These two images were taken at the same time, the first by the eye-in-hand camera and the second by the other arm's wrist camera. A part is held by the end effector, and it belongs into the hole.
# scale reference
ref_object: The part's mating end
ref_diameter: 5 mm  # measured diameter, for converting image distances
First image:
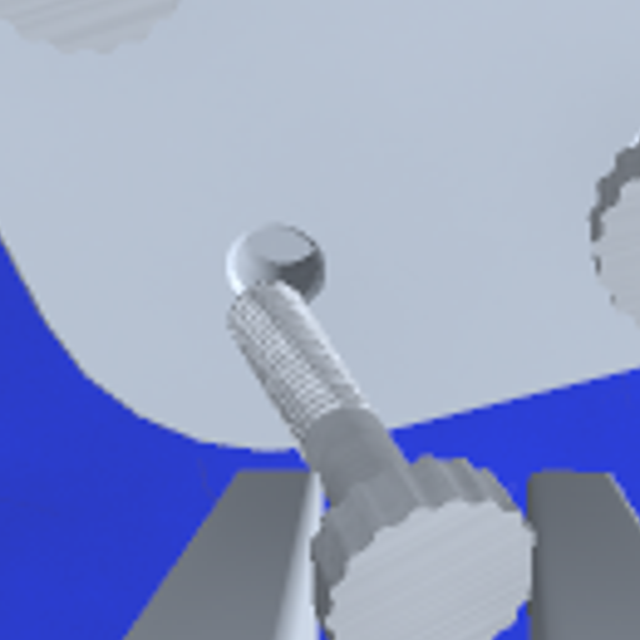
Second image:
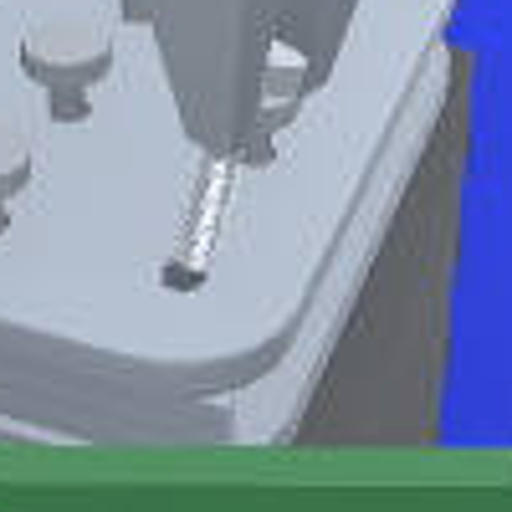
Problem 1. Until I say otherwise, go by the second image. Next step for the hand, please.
Swing the part's rear end 15° left and 18° closer to the camera, pivoting on its tip. Shift the part 1 mm left and 1 mm farther from the camera. Then slide it straight in.

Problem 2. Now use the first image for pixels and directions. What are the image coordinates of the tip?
[265, 314]

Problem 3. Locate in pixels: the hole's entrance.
[276, 269]

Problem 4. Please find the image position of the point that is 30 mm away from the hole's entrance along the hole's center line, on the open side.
[230, 579]

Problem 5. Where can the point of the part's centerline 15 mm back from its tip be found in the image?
[349, 452]

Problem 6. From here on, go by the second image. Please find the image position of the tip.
[190, 263]

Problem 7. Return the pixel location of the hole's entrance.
[182, 273]

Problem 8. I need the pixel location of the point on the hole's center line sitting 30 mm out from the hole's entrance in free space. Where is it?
[185, 61]

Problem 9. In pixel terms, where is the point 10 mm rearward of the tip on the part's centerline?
[214, 185]

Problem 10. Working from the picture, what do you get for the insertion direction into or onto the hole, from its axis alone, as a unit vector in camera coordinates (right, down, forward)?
[0.02, 0.89, 0.46]

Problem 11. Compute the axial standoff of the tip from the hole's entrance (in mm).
3

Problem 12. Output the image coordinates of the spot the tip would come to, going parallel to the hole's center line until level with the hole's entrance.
[190, 281]

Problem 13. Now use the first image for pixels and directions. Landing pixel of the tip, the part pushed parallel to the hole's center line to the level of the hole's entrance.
[268, 291]
